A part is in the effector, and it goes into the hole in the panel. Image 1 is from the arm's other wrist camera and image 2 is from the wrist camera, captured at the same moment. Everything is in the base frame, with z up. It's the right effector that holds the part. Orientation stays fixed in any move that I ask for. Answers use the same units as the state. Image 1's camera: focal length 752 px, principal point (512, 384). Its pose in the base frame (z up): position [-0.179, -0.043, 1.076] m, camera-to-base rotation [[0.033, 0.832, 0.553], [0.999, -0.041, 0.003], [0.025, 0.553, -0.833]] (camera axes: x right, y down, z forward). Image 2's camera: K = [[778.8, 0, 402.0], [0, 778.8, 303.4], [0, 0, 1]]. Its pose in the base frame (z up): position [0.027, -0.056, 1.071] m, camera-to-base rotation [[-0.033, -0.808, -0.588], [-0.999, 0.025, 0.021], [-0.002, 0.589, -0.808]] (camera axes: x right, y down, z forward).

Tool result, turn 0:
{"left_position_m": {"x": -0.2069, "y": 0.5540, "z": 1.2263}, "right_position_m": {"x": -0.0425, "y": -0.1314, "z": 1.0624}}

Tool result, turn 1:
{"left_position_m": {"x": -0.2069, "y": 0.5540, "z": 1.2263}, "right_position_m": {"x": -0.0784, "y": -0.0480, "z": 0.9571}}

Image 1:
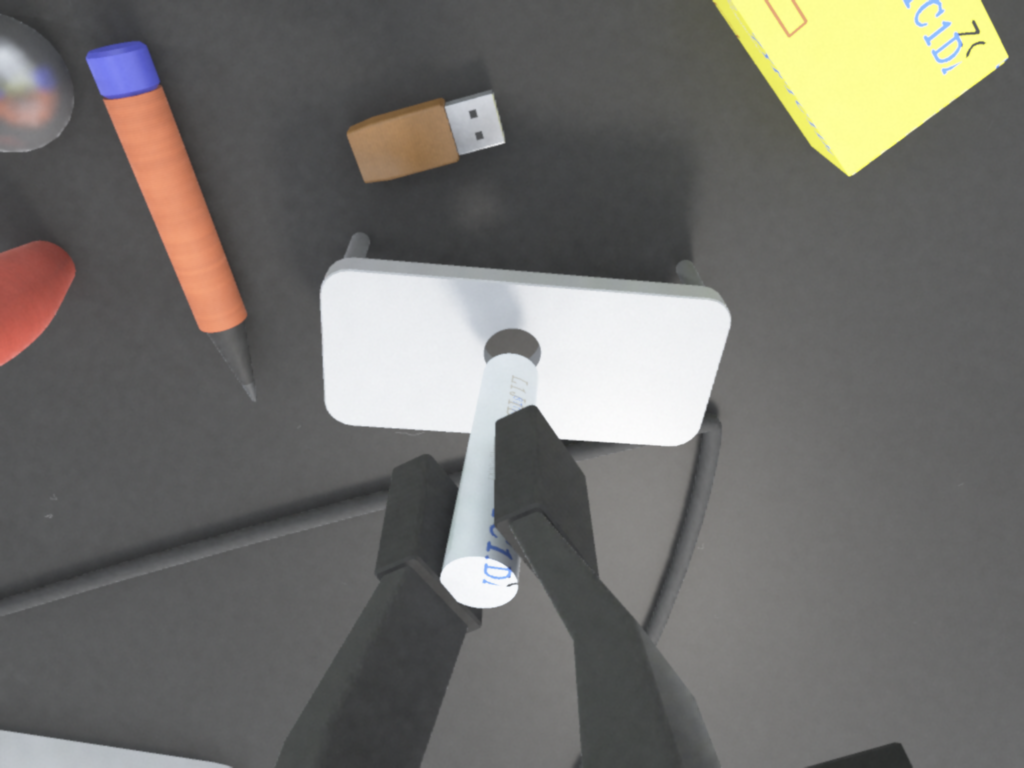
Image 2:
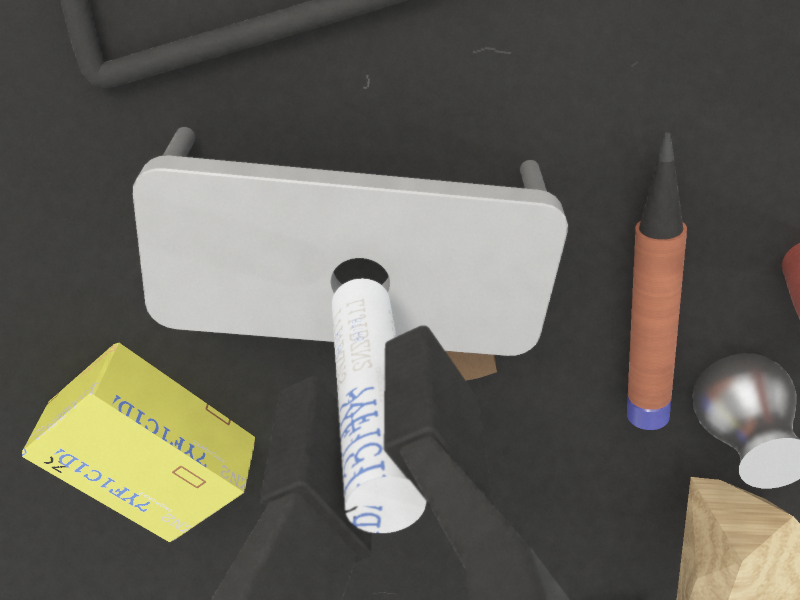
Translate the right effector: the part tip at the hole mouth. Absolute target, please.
{"x": -0.0792, "y": -0.0474, "z": 0.9475}
